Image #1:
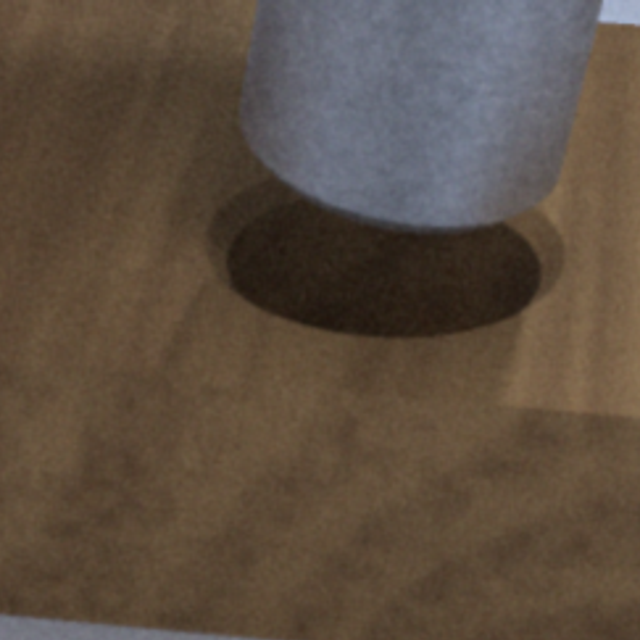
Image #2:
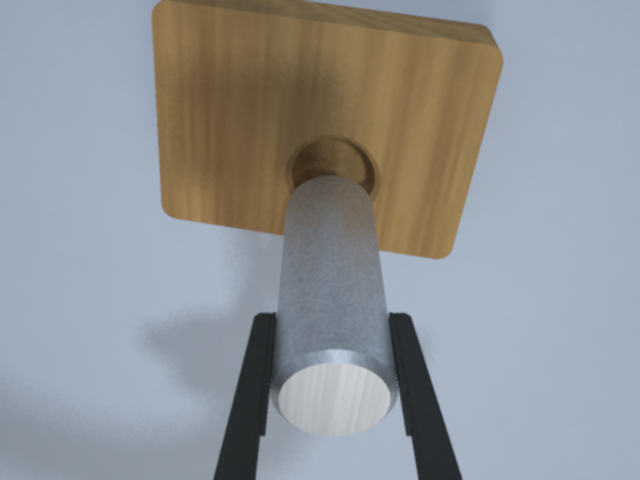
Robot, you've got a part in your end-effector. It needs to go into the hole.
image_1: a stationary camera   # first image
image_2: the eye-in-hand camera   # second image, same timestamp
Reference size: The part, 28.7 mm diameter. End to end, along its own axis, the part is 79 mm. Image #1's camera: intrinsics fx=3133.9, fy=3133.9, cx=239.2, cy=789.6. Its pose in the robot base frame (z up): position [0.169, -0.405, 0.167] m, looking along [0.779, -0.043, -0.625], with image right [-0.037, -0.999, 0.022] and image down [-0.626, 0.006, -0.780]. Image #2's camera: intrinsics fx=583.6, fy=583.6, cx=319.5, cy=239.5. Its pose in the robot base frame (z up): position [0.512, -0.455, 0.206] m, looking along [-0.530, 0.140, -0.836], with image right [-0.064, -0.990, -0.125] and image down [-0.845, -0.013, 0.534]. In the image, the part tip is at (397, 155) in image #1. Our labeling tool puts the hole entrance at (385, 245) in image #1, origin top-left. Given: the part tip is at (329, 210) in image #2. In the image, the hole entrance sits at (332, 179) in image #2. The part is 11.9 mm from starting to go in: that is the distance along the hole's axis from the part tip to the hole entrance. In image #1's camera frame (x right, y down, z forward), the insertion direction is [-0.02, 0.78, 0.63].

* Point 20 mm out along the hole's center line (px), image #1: (396, 43)
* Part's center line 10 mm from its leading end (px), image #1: (417, 54)
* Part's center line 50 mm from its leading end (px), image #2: (332, 313)
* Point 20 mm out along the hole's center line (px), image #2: (325, 208)
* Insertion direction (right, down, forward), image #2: [0.13, -0.53, 0.84]
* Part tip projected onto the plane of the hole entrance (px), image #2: (333, 193)
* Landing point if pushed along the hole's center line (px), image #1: (390, 275)

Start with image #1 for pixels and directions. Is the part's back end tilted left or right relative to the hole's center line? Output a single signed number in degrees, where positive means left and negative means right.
-7

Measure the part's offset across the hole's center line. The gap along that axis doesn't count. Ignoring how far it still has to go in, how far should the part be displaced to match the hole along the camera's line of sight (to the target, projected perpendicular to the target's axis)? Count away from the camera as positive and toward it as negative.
+5.5 mm

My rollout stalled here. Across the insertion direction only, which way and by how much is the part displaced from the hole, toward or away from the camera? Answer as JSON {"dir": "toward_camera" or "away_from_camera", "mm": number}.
{"dir": "toward_camera", "mm": 5.5}

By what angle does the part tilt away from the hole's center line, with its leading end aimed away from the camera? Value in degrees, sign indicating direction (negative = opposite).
3

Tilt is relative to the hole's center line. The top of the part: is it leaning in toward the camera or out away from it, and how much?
In toward the camera, 3 degrees

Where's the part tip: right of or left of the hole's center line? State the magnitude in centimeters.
Right, 0.06 cm

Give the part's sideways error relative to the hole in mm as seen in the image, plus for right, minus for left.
+0.6 mm

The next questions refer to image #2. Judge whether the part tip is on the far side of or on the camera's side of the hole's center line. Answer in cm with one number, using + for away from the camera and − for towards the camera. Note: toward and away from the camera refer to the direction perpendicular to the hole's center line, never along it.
0.53
